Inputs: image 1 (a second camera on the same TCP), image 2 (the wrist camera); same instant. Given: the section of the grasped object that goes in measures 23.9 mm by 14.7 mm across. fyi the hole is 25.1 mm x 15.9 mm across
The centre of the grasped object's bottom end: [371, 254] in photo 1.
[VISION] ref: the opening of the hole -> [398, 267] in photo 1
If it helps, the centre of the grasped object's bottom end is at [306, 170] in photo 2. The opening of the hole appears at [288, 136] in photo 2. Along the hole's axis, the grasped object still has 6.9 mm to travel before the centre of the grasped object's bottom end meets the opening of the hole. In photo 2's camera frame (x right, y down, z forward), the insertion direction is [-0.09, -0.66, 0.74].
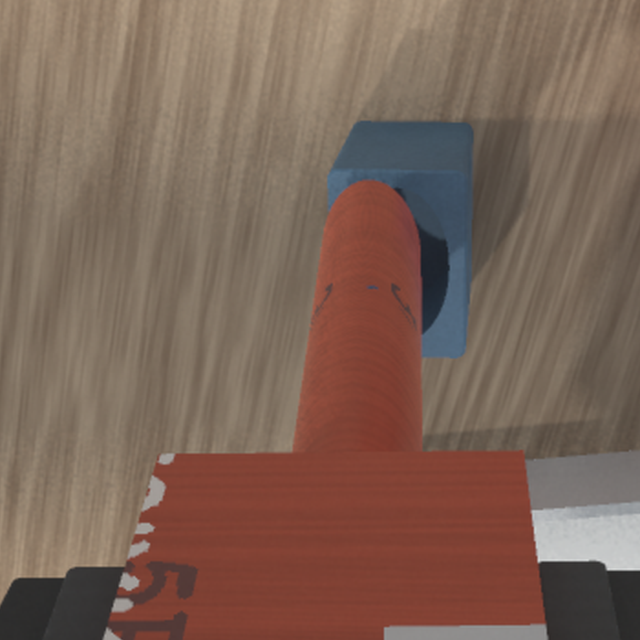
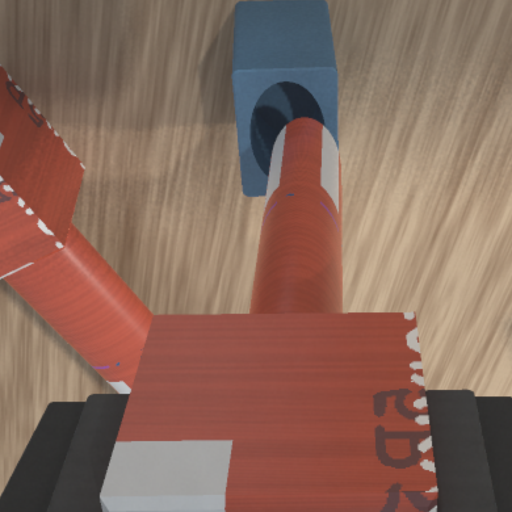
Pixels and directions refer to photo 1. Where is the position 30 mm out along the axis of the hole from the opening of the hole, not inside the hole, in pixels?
[380, 337]

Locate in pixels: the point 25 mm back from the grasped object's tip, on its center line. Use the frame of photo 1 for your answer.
[366, 334]

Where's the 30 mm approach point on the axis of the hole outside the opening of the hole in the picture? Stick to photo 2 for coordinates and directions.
[292, 219]

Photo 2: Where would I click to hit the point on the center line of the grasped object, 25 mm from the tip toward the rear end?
[302, 228]

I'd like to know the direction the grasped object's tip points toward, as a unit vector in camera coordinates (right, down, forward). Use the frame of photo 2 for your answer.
[-0.02, -0.56, 0.83]

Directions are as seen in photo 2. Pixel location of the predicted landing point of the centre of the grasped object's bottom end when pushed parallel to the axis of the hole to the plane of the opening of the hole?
[304, 153]

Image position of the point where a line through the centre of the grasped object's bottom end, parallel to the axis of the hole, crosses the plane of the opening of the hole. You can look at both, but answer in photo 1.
[376, 240]

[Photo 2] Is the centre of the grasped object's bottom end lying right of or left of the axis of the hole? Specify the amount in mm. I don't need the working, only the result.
3.3 mm right

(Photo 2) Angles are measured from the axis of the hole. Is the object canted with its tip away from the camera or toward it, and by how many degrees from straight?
Tip away from the camera, 7°

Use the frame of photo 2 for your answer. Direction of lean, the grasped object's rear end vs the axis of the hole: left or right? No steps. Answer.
left

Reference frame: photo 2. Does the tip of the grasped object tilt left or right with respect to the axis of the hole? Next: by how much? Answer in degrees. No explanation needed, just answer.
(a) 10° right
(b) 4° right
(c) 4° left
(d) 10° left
b

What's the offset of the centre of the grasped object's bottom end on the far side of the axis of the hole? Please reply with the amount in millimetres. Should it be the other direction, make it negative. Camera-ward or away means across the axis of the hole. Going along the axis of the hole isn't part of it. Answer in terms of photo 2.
4.3

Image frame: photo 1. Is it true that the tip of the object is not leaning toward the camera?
No

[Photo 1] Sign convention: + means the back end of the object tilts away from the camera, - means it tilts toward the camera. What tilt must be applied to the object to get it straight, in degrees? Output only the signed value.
-6

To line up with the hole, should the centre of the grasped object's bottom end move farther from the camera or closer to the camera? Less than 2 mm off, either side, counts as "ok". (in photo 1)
farther

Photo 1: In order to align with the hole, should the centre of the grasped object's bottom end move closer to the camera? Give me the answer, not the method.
no
